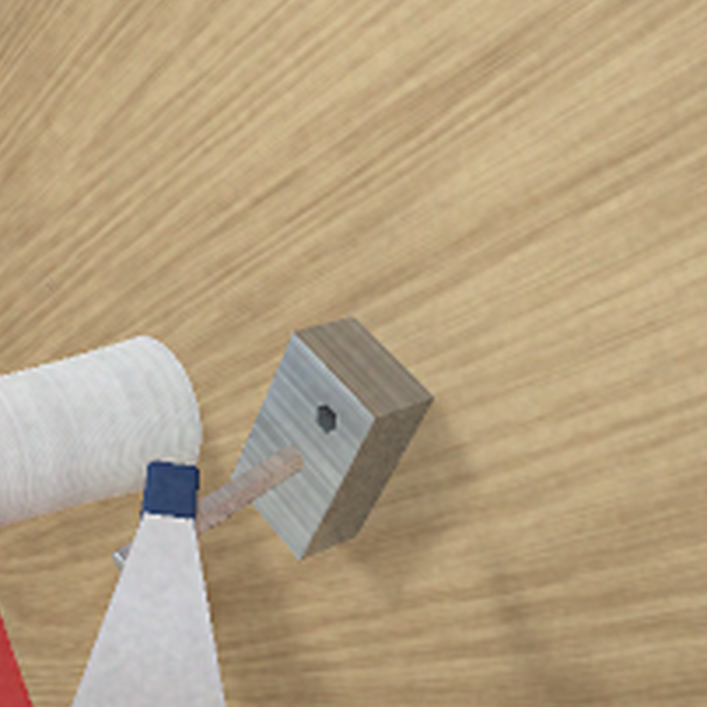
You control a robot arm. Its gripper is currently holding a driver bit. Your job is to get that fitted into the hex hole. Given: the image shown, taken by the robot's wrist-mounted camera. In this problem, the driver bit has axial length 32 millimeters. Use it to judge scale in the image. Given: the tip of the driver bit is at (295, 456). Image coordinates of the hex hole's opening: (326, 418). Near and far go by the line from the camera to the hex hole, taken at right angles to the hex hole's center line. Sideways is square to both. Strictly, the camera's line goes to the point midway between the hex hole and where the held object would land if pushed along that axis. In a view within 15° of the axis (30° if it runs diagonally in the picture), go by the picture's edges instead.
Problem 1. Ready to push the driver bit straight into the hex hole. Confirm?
Not yet. Swing the driver bit's tail end 12° up in the image and 10° towards the camera, pivoting on its tip. Twist it 10° clockwise, as seen from its tail end. Move the driver bit 4 mm up in the image and 5 mm away from the camera. Then slide it straight in.
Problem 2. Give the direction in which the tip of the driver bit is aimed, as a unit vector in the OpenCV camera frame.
[0.76, -0.38, 0.53]
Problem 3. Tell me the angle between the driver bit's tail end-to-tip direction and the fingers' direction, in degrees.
50°
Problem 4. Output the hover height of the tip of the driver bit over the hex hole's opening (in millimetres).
12 mm
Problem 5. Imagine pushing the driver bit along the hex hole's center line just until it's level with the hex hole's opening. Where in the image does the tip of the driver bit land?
(353, 436)
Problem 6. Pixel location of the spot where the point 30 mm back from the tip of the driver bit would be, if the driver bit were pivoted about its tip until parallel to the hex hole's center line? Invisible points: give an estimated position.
(128, 513)
